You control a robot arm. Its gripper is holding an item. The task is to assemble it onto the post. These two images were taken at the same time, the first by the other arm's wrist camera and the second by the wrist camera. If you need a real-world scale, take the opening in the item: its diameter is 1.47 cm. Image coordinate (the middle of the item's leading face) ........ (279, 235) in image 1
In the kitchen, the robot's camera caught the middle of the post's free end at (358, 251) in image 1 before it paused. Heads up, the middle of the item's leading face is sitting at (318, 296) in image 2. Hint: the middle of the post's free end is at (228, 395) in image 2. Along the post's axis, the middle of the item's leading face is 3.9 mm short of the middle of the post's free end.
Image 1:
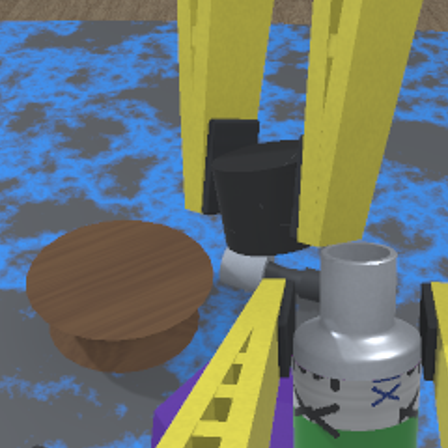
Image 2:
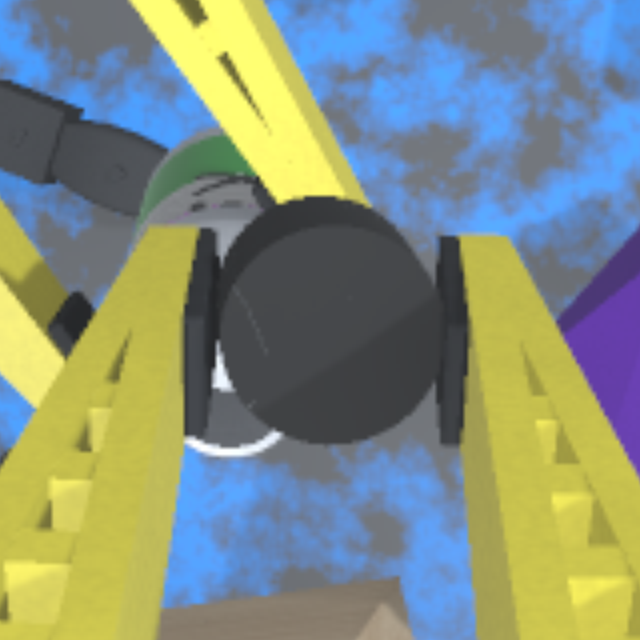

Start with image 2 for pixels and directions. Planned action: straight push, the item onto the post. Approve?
Not yet. Swing the item's rear end 3 degrees left and 10 degrees farther from the camera, pivoting on its leading end. Move the item 8 mm left and 12 mm farther from the camera. Then push it straight on.
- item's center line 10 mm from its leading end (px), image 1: (269, 178)
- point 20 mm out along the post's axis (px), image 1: (361, 137)
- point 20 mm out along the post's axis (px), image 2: (221, 503)
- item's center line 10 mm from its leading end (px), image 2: (329, 324)
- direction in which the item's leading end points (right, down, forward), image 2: [-0.11, -0.10, 0.99]
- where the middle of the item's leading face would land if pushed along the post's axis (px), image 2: (318, 279)
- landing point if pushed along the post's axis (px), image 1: (279, 257)
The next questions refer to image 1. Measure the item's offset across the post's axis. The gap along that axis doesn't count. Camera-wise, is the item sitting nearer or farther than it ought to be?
nearer
